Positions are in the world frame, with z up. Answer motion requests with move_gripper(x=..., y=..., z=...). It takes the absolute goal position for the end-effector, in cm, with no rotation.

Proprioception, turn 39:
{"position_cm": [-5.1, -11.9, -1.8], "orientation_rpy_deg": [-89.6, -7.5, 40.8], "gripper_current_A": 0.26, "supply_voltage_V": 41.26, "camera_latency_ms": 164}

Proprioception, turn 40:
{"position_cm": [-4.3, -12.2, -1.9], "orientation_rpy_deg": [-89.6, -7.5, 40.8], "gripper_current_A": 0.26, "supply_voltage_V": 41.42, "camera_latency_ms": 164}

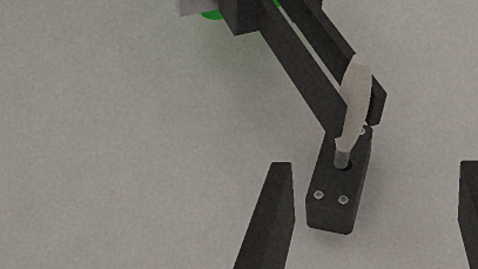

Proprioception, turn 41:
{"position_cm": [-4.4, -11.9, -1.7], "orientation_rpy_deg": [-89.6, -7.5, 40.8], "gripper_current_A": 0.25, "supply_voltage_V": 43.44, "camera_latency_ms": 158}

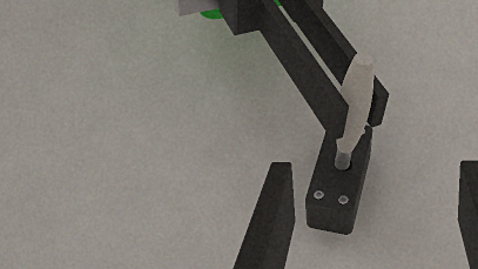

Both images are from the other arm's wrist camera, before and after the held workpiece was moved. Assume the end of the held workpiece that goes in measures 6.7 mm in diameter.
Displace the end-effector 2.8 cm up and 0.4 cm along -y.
move_gripper(x=-4.4, y=-12.3, z=1.1)
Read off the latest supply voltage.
43.44 V
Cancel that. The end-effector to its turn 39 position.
move_gripper(x=-5.1, y=-11.9, z=-1.8)
